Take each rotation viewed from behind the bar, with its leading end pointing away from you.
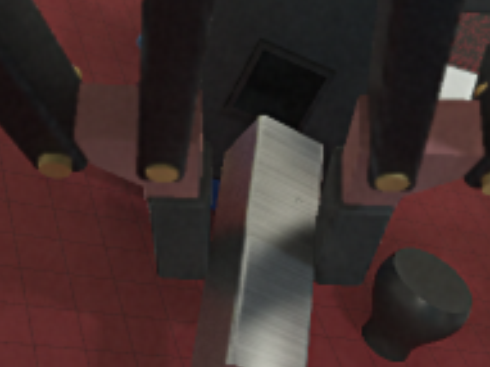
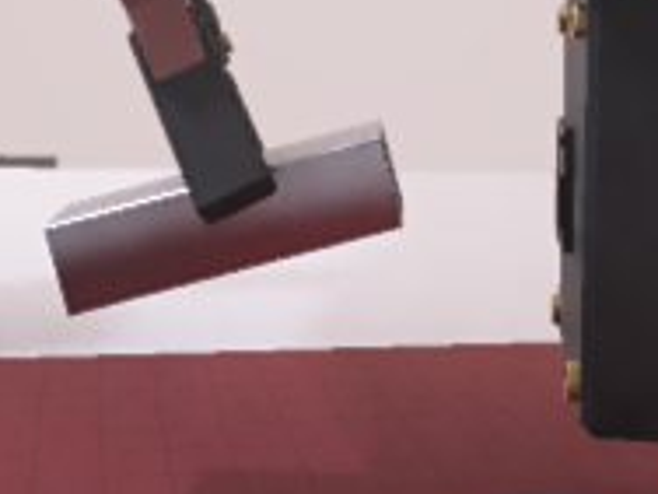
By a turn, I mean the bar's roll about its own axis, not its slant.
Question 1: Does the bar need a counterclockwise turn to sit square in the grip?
yes
